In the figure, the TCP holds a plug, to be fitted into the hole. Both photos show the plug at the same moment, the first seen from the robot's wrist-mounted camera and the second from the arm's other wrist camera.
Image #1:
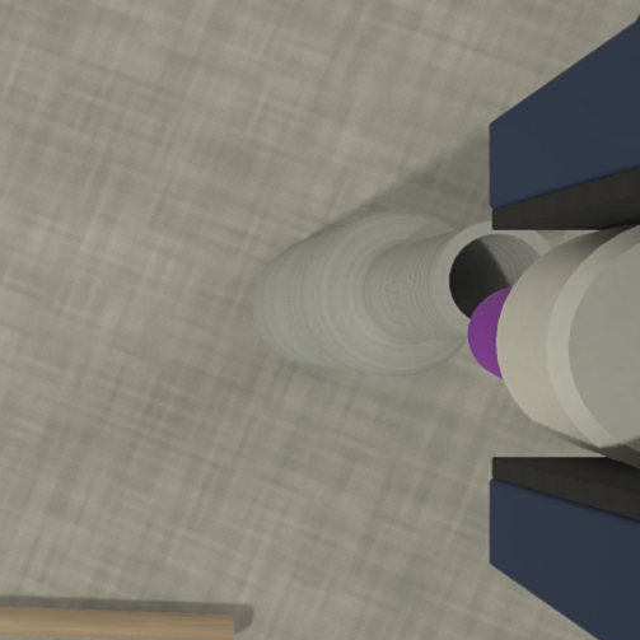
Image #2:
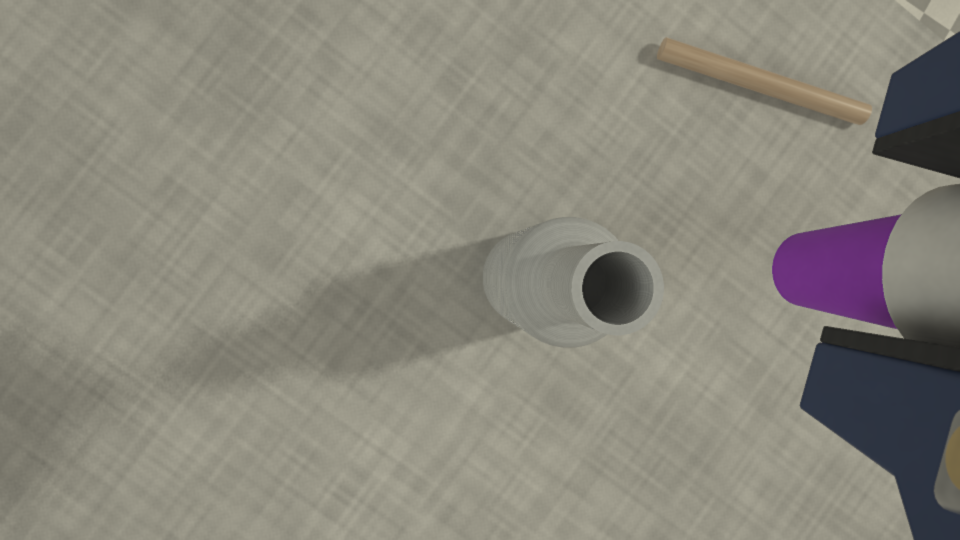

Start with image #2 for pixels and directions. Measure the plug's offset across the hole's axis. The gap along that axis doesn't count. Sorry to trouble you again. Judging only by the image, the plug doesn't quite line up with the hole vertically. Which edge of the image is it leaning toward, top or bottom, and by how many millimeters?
Top, 4.6 mm
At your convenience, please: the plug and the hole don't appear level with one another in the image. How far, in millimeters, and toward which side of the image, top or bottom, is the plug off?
Toward the top, 4.6 mm
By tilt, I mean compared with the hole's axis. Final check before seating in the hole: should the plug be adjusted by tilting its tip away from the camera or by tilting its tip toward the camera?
It should be adjusted by tilting its tip 8° away from the camera.
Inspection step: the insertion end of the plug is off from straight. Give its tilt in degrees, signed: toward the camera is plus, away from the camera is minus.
8°
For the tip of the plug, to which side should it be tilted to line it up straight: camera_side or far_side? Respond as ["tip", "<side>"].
["tip", "far_side"]
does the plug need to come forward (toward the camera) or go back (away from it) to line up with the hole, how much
forward, 15.0 mm
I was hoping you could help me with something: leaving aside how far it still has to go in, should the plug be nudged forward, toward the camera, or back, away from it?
forward
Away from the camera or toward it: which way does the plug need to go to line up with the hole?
toward
